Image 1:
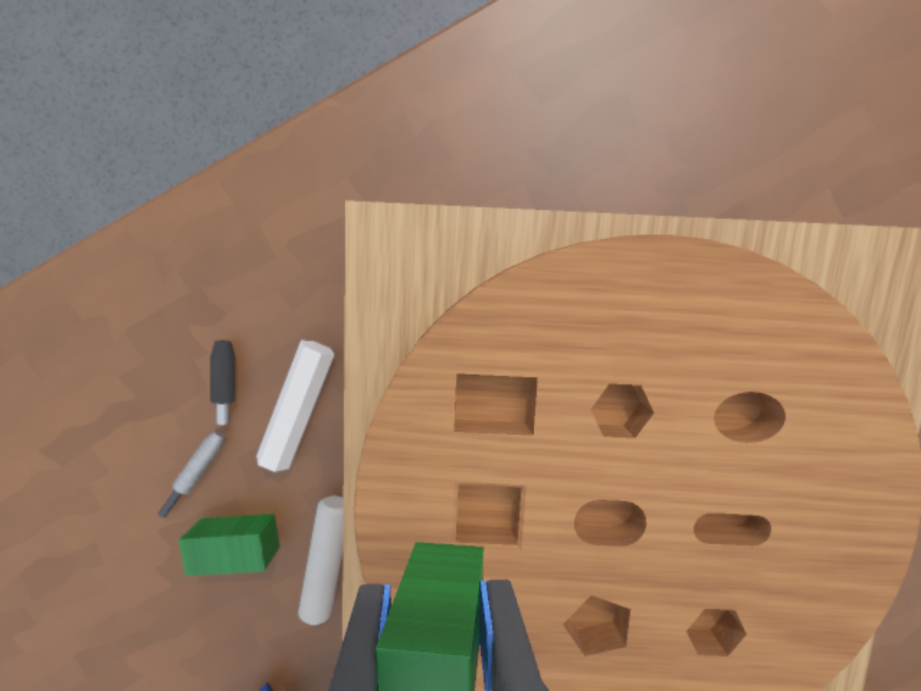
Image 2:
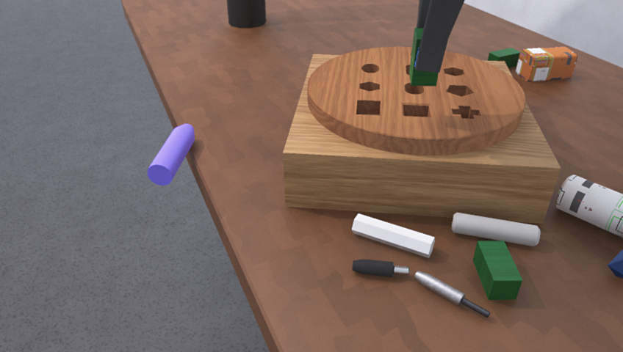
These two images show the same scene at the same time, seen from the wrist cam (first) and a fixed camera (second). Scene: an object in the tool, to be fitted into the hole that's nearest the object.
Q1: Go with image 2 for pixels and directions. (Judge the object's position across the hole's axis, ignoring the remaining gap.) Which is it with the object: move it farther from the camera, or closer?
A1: Move it farther from the camera, 11.5 mm.
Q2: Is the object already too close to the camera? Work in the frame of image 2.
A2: Yes
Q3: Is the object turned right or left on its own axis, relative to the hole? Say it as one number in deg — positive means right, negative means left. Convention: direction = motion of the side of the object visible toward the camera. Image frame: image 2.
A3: +3
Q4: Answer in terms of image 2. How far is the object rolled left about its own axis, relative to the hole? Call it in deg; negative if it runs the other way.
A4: -3
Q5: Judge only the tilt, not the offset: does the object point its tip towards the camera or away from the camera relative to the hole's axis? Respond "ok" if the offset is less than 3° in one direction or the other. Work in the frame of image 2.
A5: Away
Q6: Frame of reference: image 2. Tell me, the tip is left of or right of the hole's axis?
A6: Right
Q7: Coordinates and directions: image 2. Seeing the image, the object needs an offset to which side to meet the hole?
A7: The left
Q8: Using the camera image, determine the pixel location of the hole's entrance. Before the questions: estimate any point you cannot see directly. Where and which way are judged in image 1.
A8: (488, 517)
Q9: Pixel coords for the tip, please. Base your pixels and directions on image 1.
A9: (449, 574)
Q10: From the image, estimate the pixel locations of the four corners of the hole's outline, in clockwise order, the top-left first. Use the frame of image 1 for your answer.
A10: (458, 485), (522, 489), (517, 547), (455, 544)
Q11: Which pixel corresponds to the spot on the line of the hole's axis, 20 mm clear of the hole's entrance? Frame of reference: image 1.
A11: (491, 553)
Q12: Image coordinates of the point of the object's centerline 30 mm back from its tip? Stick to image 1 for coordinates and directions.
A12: (428, 667)
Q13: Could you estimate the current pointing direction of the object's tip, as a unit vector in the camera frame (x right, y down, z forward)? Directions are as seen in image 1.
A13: [0.12, -0.16, 0.98]
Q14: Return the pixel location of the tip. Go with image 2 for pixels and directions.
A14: (422, 79)
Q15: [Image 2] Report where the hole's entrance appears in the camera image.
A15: (416, 109)
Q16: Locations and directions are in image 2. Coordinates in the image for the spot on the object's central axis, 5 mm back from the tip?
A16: (423, 73)
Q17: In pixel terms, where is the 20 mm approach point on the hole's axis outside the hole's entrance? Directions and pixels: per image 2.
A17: (419, 86)
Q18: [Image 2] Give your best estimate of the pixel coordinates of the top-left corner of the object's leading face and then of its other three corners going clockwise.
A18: (409, 73), (433, 74), (436, 86), (411, 86)
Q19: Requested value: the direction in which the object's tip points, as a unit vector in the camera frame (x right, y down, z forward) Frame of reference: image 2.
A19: [0.02, 0.76, 0.65]
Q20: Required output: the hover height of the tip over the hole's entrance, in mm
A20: 30.6 mm
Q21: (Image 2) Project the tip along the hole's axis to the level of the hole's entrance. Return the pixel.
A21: (417, 116)
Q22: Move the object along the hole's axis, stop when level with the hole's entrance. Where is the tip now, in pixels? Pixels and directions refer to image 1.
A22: (453, 515)
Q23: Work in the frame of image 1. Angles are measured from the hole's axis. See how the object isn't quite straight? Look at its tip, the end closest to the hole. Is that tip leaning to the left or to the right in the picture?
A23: Right
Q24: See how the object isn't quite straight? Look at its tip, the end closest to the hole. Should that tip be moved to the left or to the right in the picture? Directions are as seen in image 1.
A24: Left
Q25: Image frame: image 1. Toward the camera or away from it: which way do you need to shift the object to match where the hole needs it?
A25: Away
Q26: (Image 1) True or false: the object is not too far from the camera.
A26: True
